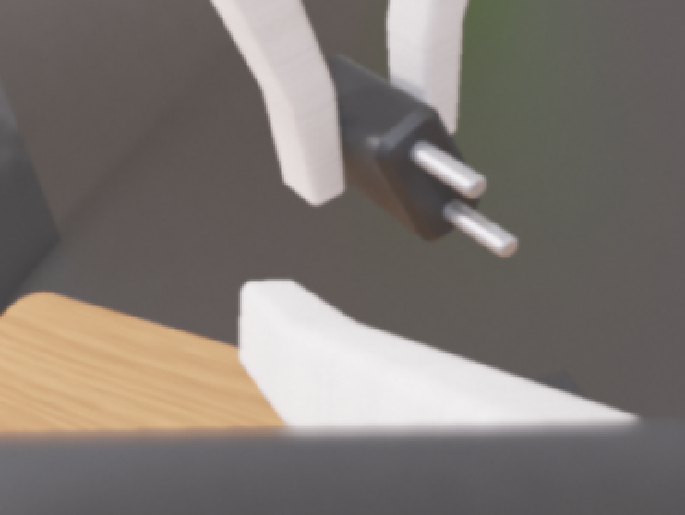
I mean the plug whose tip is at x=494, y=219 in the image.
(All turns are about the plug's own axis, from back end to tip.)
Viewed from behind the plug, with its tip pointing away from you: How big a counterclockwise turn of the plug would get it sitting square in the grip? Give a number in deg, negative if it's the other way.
18.5
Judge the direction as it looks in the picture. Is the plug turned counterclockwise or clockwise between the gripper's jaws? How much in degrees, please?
18.5° counterclockwise
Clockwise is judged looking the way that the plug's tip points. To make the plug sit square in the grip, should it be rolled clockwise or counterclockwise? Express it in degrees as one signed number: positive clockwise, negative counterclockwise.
-18.5
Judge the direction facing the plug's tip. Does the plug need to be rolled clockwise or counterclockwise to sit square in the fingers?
Clockwise
